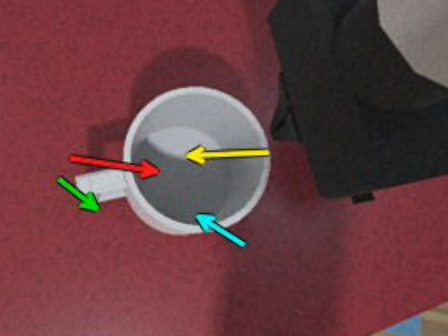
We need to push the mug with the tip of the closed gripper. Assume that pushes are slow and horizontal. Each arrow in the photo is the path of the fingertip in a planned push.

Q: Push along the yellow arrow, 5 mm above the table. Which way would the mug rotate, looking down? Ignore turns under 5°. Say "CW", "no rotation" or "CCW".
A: CCW
